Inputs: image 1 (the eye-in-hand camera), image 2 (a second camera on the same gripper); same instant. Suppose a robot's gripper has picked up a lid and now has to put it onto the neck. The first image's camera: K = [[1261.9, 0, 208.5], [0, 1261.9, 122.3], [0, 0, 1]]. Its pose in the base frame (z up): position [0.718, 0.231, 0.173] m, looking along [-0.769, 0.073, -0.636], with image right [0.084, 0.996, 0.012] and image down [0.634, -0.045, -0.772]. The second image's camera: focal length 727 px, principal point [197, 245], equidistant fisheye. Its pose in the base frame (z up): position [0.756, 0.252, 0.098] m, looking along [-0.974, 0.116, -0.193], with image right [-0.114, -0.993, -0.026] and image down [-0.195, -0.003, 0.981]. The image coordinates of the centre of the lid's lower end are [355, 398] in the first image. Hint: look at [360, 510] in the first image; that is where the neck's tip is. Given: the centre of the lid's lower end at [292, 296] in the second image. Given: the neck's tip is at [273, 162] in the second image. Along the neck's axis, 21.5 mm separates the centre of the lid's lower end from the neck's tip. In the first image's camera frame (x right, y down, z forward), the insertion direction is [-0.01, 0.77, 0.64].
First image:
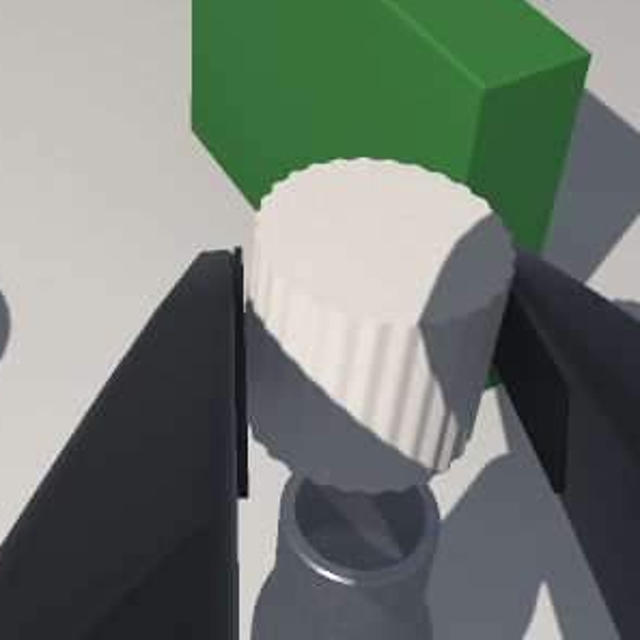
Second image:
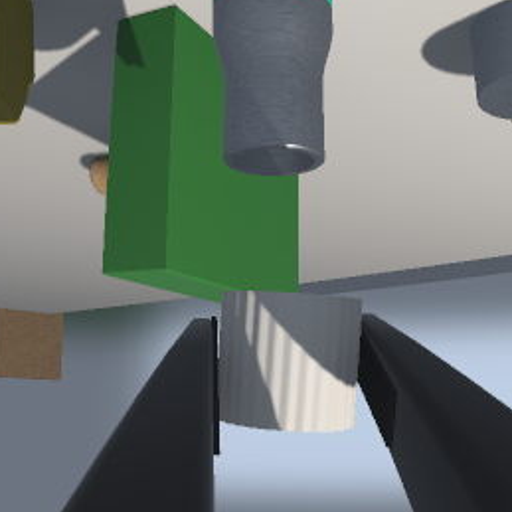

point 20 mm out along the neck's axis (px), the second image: [273, 288]
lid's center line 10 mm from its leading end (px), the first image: [370, 314]
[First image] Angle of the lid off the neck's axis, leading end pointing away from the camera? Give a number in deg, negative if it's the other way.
-5
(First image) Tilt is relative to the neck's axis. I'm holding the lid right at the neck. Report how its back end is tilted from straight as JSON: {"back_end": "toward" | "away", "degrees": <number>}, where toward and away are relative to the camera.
{"back_end": "away", "degrees": 5}
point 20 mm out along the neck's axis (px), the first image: [379, 383]
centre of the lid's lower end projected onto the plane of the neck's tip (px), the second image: [292, 156]
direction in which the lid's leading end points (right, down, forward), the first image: [-0.06, 0.82, 0.57]
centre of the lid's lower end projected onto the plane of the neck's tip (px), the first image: [336, 537]
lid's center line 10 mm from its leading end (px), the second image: [288, 363]
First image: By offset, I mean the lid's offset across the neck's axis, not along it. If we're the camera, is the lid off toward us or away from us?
toward us
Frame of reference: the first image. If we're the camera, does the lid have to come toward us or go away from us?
away from us
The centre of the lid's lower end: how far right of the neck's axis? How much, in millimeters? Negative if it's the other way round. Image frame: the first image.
-1.9
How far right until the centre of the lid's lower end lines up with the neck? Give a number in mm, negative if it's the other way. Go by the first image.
1.9
